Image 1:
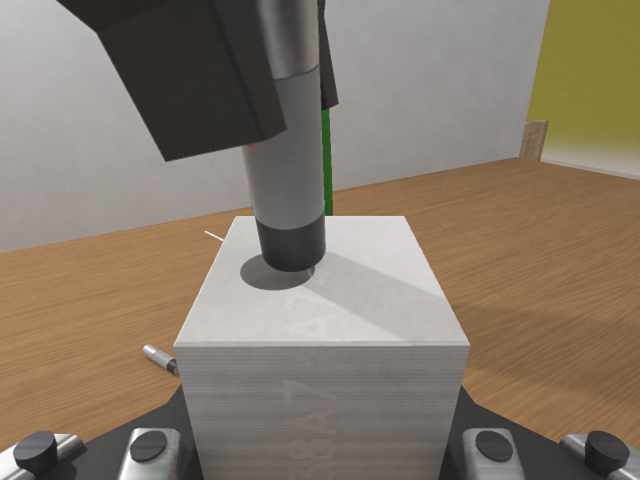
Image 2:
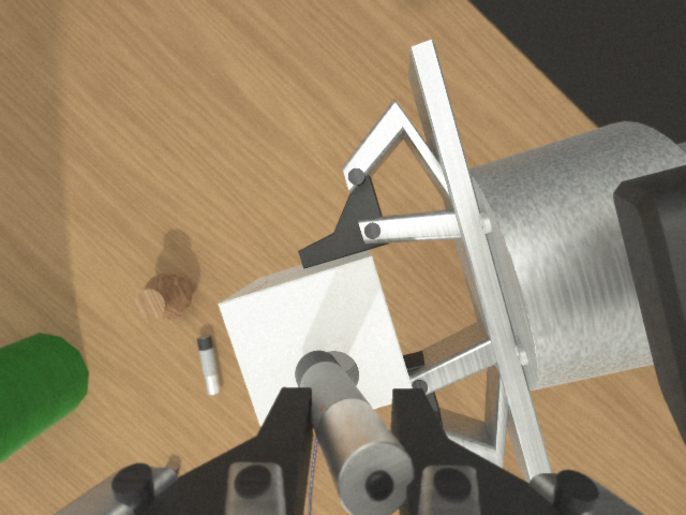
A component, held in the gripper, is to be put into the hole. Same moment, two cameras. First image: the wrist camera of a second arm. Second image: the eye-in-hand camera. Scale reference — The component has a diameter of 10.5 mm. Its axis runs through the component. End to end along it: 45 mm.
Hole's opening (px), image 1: (277, 269)
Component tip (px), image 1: (294, 250)
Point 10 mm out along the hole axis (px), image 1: (274, 210)
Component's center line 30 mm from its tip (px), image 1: (271, 56)
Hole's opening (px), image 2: (334, 375)
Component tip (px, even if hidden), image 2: (316, 371)
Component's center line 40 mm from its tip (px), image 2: (368, 465)
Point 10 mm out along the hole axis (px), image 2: (332, 392)
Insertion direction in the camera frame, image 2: [0.02, -0.09, 1.00]
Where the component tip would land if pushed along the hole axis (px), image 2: (317, 369)
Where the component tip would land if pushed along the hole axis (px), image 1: (294, 257)
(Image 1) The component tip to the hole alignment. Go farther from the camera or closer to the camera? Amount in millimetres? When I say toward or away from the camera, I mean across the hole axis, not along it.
Closer, 3.3 mm
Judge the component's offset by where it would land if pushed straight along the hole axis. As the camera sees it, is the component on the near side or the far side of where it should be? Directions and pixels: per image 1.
the far side
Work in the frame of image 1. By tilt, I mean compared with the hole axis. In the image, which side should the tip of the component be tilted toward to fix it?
Left
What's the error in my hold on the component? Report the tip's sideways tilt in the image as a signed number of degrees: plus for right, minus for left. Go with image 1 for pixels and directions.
4°
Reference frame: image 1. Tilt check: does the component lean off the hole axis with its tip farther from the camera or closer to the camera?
Farther
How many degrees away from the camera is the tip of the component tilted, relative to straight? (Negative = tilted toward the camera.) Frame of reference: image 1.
15°
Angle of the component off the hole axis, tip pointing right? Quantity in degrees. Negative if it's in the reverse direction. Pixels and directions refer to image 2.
-15
